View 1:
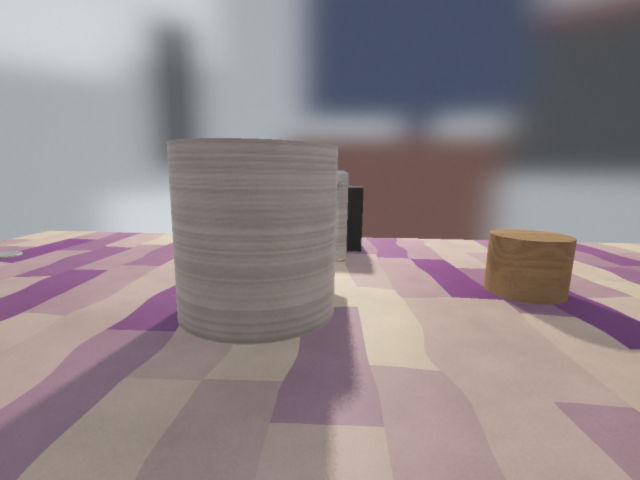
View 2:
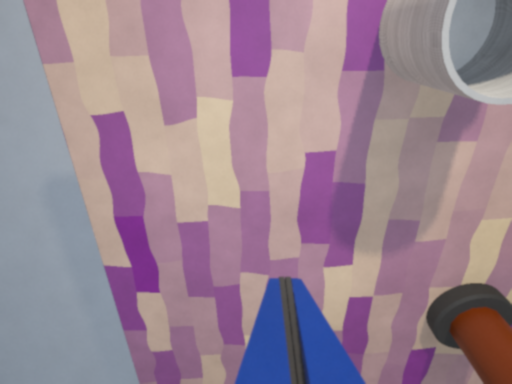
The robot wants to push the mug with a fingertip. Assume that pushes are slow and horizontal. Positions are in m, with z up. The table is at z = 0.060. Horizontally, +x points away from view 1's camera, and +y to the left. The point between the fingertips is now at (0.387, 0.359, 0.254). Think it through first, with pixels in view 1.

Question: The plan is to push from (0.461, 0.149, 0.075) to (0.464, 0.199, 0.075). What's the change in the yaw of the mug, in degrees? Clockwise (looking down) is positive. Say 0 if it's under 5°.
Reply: Center of mass: (265, 242)
Path: (390, 286) to (303, 283)
Looking along the push, its line passes 0.001 m left of the center of mass.
That leaves almost no lever to turn it.
Answer: 0
